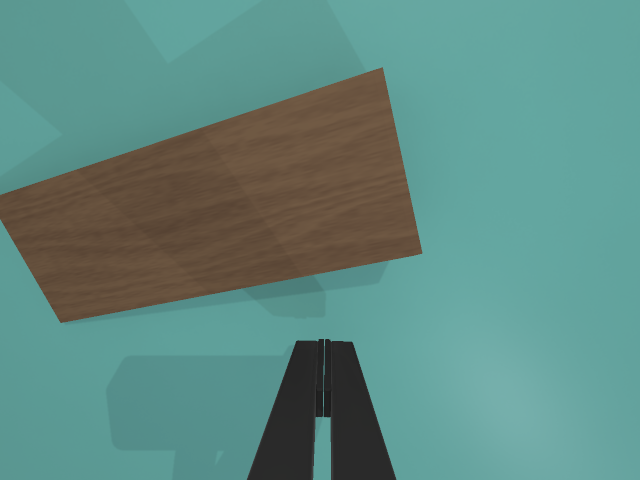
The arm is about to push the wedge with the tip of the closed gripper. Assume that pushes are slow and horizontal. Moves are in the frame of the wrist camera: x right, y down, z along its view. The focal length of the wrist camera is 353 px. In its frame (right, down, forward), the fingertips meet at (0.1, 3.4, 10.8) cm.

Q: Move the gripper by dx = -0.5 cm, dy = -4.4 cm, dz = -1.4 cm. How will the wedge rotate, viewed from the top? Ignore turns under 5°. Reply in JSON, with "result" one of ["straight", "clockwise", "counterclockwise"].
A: {"result": "counterclockwise"}
